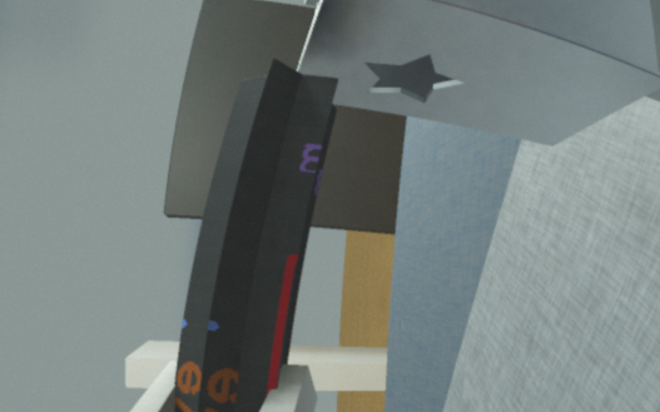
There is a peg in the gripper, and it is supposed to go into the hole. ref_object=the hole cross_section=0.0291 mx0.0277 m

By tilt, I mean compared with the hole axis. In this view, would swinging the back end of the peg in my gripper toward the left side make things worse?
Yes

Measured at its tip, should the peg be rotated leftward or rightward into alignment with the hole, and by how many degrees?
Leftward, 6.8°

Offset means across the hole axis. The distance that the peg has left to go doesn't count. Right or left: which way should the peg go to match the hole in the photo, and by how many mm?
Right, 30.7 mm

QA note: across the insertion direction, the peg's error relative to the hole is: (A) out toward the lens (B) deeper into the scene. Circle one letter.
A

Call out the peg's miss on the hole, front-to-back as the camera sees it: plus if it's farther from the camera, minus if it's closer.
-5.6 mm

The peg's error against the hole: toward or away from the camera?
Toward
